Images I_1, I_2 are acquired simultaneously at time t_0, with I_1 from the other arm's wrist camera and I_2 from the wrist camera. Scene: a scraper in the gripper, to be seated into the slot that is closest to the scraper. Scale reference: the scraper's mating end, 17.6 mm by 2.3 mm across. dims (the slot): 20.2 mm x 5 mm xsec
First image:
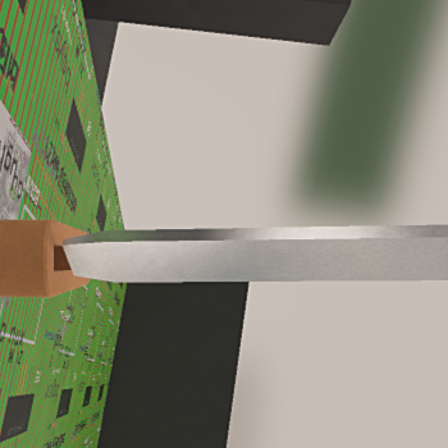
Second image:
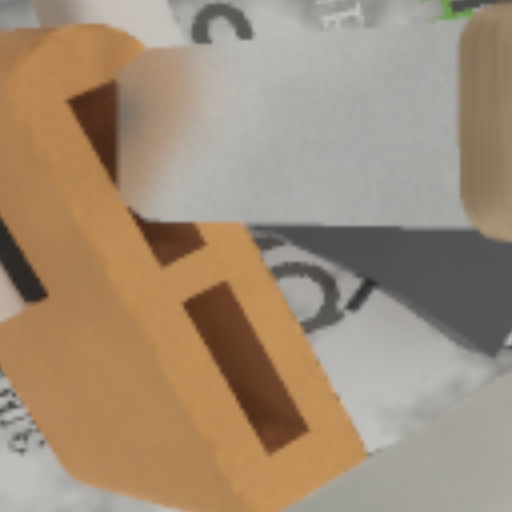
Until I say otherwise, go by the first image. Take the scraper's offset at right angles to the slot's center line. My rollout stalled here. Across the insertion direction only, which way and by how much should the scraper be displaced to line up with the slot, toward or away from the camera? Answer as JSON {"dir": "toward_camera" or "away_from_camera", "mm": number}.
{"dir": "away_from_camera", "mm": 4.7}
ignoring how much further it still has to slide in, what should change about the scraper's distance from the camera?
make it farther
